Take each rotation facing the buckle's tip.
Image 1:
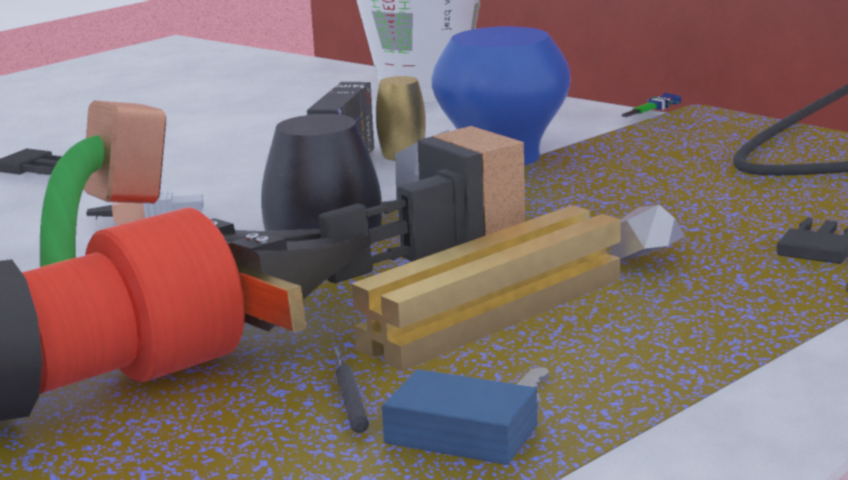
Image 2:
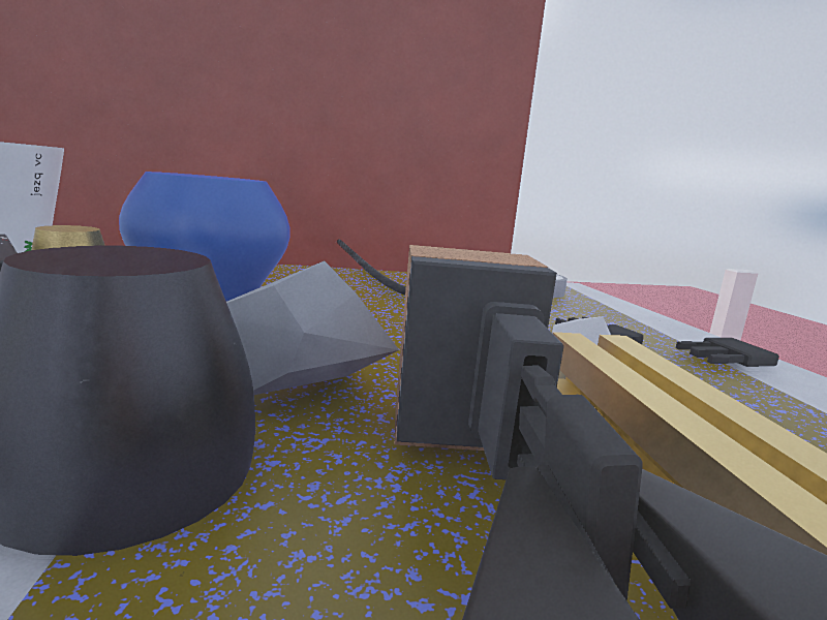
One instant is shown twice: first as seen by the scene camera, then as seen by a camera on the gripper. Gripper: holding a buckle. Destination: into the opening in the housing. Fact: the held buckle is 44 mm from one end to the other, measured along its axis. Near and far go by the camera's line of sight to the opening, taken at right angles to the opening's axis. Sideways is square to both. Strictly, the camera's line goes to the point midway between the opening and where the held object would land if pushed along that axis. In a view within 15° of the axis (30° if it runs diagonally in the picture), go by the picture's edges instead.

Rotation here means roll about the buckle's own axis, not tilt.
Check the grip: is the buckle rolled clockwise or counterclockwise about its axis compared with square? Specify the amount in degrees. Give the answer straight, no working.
0.0 degrees

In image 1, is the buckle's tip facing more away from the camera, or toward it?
away
